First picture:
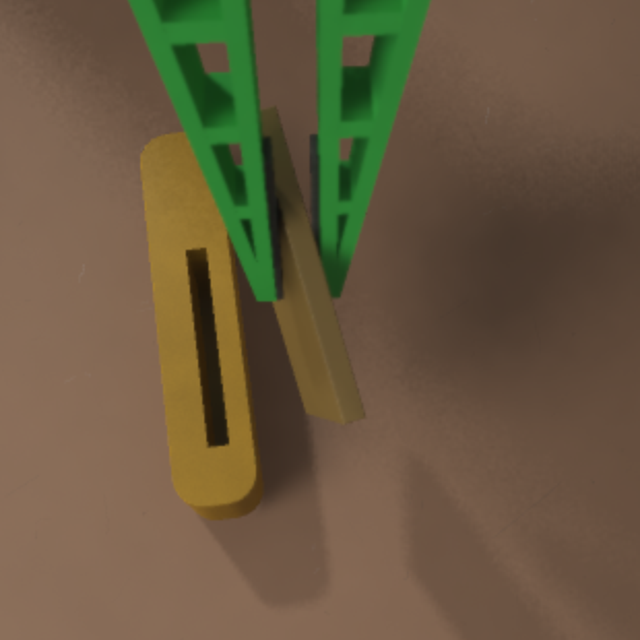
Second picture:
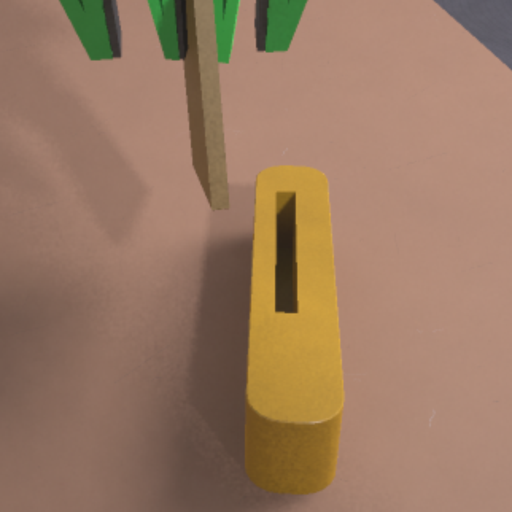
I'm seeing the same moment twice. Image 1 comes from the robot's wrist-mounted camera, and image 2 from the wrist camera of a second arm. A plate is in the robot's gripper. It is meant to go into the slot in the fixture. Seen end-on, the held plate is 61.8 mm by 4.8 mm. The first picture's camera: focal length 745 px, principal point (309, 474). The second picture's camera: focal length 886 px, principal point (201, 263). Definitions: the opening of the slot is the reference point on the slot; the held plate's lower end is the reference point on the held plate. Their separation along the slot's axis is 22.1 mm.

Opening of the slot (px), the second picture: (286, 246)
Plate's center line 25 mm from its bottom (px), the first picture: (291, 291)
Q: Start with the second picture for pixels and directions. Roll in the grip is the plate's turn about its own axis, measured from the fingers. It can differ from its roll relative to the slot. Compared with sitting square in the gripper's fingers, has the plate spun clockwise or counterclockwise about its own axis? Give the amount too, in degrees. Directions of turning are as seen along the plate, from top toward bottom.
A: 14.3 degrees counterclockwise
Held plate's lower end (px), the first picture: (281, 302)
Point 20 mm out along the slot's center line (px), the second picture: (288, 192)
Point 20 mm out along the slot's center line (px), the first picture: (196, 317)
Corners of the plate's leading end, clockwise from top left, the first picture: (238, 191), (256, 186), (322, 408), (306, 413)
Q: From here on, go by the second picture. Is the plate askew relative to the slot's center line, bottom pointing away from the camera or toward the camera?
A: Toward
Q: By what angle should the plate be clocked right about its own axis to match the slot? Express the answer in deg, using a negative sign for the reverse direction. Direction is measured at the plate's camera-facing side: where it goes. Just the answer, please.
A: -10.4
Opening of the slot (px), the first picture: (206, 344)
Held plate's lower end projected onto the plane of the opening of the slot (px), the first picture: (284, 333)
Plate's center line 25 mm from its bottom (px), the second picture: (202, 100)
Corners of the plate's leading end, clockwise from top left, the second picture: (192, 166), (207, 165), (229, 208), (211, 210)
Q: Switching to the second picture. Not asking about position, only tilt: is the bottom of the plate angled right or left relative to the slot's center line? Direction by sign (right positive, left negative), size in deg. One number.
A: 5.1
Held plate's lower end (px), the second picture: (209, 185)
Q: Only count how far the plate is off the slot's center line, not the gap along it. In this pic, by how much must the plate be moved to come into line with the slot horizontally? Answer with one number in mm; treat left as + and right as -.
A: -23.7 mm
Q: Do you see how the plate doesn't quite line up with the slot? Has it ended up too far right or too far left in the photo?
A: It's ended up too far left.
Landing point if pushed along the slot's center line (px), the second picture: (210, 245)
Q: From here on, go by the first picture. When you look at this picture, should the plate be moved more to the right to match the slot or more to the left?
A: left
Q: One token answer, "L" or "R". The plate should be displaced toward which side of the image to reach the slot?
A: L
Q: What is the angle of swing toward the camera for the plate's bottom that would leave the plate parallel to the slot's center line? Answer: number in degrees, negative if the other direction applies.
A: 19.7
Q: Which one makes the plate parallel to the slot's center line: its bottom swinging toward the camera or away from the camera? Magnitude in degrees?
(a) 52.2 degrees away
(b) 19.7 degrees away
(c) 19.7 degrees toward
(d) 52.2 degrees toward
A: c
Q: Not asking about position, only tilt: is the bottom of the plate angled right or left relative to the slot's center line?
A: Left
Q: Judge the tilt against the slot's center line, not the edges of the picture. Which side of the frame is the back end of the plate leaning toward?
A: Right
